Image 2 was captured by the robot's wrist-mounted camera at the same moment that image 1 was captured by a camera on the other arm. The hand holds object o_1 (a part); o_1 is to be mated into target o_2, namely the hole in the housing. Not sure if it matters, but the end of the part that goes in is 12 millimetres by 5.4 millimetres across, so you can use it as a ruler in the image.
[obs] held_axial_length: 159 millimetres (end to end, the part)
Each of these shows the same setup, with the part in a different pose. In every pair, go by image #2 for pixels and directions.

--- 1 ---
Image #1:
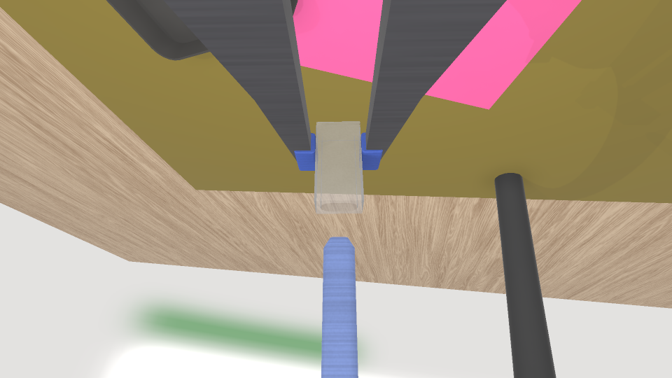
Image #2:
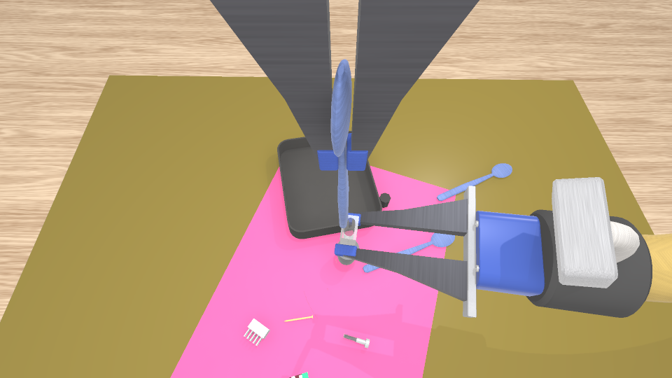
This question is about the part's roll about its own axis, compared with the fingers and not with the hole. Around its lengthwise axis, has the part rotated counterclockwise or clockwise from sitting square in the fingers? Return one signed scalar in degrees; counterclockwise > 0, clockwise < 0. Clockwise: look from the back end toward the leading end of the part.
-8

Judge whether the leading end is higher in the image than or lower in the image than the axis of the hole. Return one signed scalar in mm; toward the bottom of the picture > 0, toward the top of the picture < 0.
-0.8

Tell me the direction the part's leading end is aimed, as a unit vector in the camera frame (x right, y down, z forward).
[0.03, 0.38, 0.92]

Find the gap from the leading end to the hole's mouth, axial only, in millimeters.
11.1

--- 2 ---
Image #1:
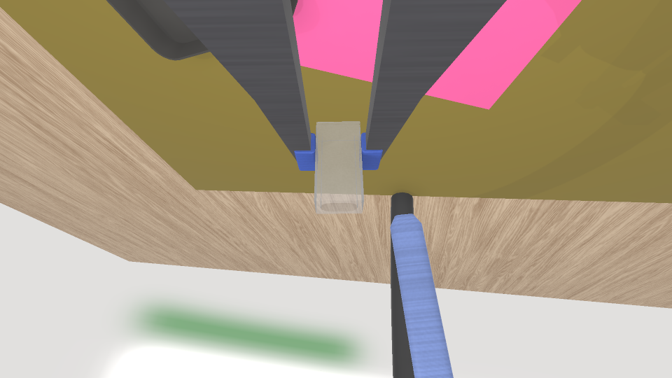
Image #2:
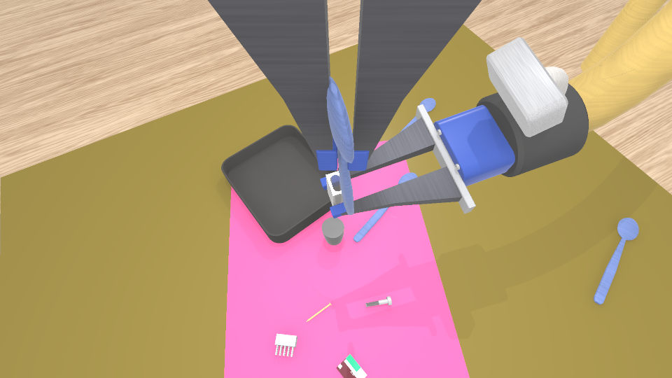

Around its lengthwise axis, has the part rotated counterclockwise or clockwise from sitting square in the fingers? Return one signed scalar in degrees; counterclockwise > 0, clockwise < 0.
20

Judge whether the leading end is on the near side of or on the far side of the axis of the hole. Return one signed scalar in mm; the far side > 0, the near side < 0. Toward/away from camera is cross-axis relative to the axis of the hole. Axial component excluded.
-22.8

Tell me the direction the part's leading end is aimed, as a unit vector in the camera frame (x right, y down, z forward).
[0.06, 0.28, 0.96]

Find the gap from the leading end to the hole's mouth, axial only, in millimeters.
4.6

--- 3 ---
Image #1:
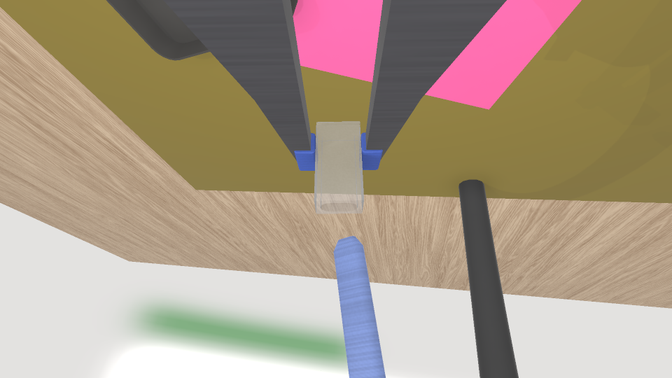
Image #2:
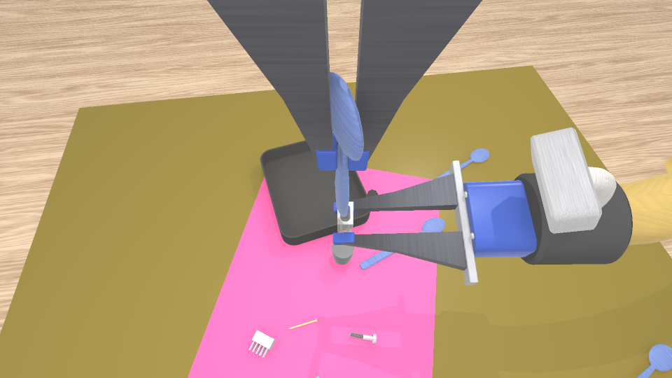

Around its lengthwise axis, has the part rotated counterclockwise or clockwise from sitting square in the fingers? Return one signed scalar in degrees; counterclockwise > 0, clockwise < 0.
27

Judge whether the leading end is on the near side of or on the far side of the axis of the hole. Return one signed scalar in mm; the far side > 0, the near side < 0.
-2.8

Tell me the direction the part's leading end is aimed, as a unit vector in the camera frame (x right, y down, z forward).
[0.01, 0.30, 0.95]

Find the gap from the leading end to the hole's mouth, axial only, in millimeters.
12.0
